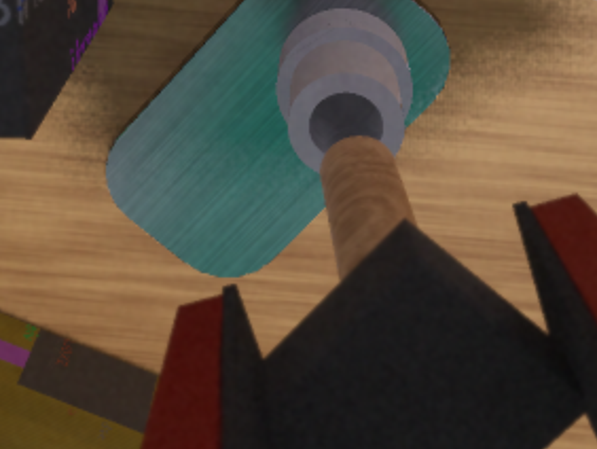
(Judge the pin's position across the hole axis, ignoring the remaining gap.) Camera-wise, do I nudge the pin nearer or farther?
nearer
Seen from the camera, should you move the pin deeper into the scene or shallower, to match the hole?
Shallower
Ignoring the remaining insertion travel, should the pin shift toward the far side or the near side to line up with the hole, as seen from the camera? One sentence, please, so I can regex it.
It should shift toward the near side.
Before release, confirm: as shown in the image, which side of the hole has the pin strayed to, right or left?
Right
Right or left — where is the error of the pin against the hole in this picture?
Right
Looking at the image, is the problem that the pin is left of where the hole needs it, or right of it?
It's right of it.
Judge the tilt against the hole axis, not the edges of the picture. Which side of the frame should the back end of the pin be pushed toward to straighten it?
Left
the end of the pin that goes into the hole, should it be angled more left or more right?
right
